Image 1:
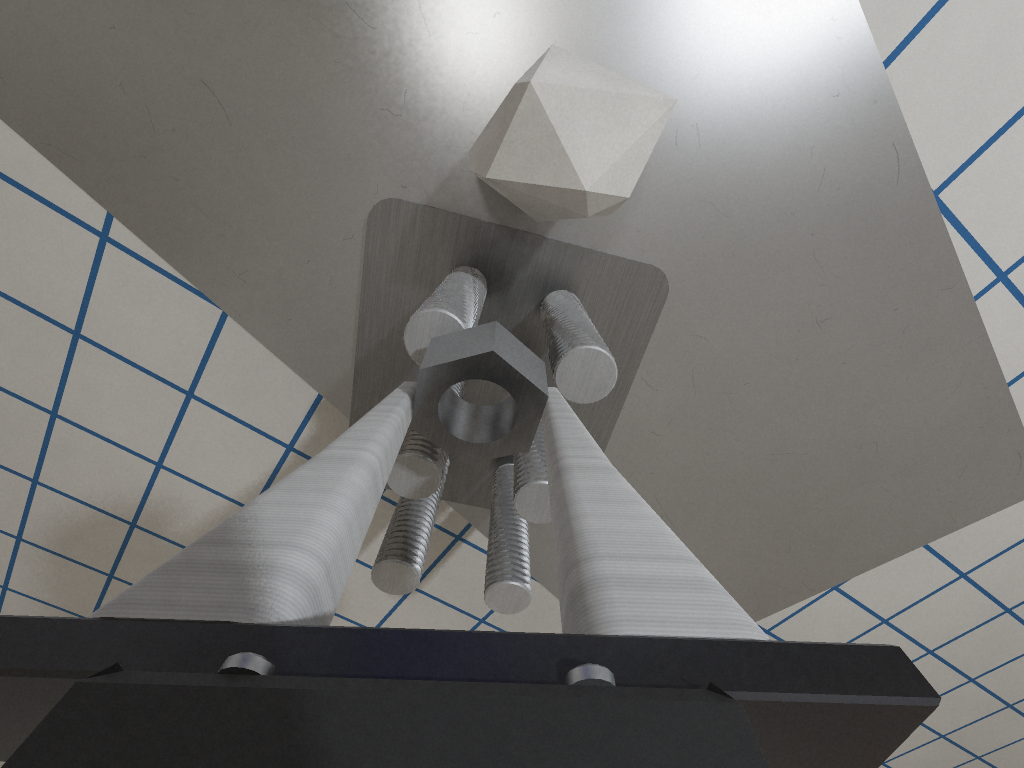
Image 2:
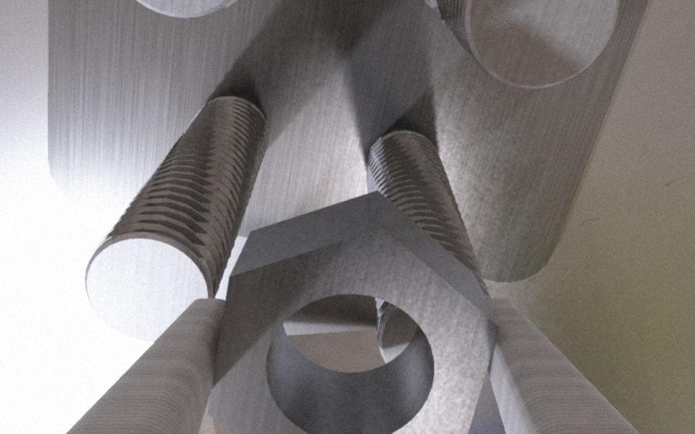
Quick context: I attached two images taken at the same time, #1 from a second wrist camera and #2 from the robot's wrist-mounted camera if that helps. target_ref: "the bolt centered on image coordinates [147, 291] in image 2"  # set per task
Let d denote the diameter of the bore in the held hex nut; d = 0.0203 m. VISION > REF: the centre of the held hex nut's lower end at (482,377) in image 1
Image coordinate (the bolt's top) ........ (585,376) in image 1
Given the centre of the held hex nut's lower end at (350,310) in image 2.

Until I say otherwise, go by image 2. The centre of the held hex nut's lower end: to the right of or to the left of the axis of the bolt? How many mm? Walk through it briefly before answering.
Leading end at (350,310), bolt at (147,291)
Gap along the axis ≈ 4.7 mm
Pushed straight on, it lands at (350,293)
Its miss has a component of 196.7 px to the right
Scale that way ≈ 6.66 px/mm
Offset = 196.7 / 6.66 = 29.5 mm
So: 29.5 mm right
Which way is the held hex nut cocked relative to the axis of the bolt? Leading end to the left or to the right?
right
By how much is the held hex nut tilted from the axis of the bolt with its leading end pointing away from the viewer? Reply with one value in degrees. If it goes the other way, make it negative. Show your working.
Leading end at (350,310)
10 mm back along its center line: (350,343)
If it were straight, that would be at (350,352)
The difference has a component of 8.6 px toward the viewer
At about 6.38 px/mm, that's 8.6 / 6.38 = 1.3 mm
Its rear end leans asin(1.3 / 10) = 7° that way, so its leading end points away from the viewer
So: 7
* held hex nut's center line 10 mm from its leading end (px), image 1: (480,397)
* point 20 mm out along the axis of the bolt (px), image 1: (597,407)
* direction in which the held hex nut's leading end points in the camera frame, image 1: [0.01, -0.54, 0.84]
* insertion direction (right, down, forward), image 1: [0.01, -0.42, 0.91]
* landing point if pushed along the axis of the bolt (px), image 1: (483,371)
